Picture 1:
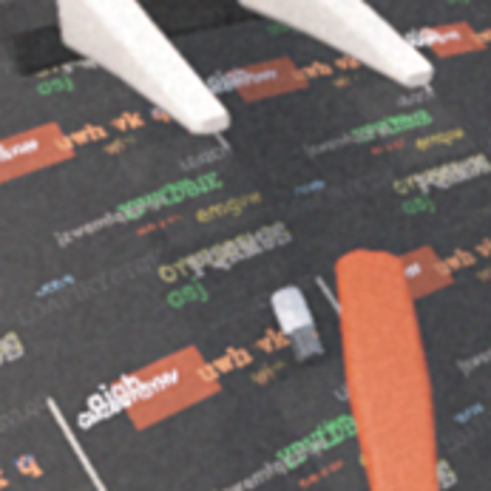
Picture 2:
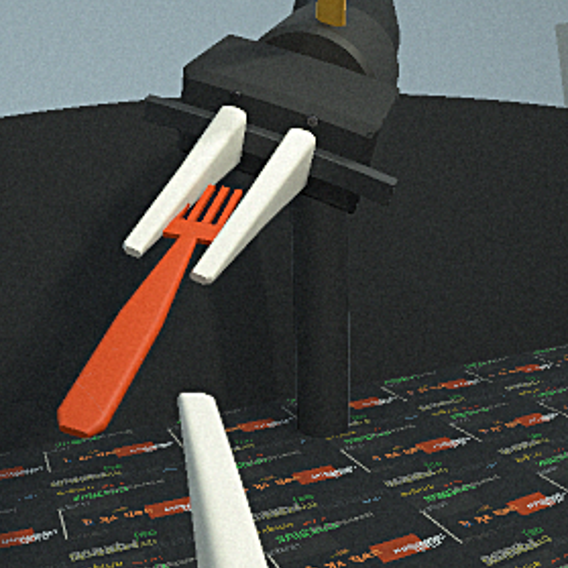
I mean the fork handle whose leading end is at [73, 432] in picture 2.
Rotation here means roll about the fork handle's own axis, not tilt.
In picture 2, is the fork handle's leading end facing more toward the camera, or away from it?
toward
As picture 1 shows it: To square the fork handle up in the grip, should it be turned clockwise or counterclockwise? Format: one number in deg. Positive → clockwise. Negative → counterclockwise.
-7
